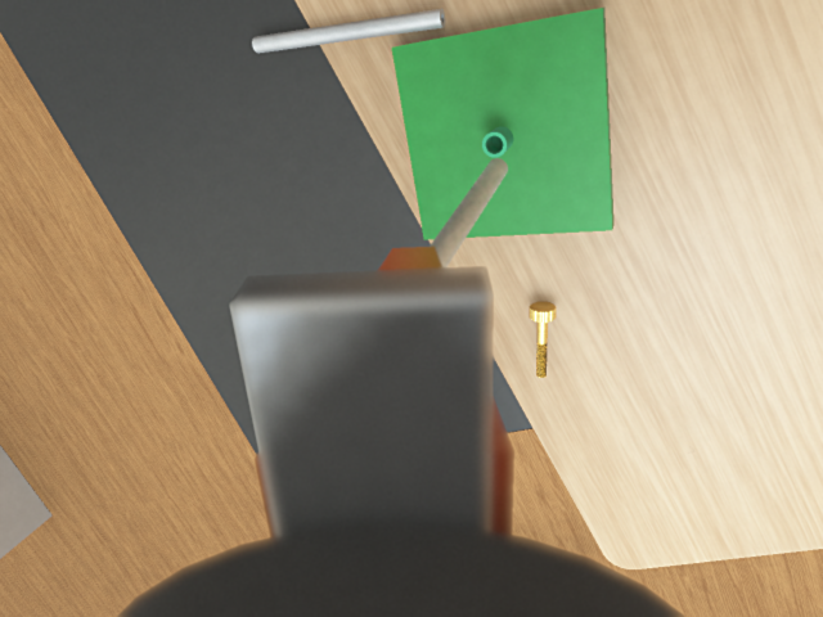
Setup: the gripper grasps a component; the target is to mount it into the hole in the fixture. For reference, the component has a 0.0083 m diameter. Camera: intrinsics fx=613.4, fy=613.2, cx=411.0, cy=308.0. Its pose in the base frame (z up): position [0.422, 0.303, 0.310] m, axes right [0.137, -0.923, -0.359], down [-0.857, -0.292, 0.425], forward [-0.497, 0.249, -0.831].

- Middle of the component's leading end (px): (497, 168)
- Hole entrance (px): (494, 144)
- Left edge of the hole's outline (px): (485, 144)
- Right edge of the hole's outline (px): (503, 145)
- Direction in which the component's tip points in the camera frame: [0.36, -0.55, 0.75]
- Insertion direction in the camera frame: [0.36, -0.42, 0.83]
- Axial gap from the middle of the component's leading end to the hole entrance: 42.1 mm
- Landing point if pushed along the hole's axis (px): (519, 146)
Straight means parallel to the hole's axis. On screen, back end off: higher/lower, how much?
Lower, 8.8°
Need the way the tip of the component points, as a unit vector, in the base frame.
[0.15, 0.01, -0.99]
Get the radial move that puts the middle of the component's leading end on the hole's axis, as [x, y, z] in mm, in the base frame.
[-1.9, 11.9, 0.0]
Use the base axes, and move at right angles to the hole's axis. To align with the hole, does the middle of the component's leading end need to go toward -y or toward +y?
+y
